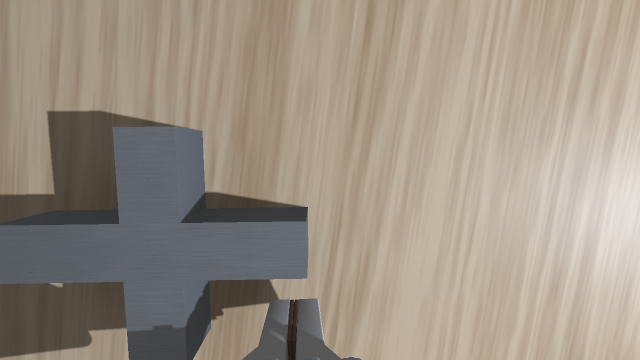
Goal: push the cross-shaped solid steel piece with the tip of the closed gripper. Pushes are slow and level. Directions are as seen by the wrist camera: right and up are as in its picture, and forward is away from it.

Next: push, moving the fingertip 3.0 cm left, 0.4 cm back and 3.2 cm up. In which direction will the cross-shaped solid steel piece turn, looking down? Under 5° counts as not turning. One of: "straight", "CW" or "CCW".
CCW

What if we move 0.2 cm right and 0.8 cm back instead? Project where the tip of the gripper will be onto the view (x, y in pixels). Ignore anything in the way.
(299, 317)
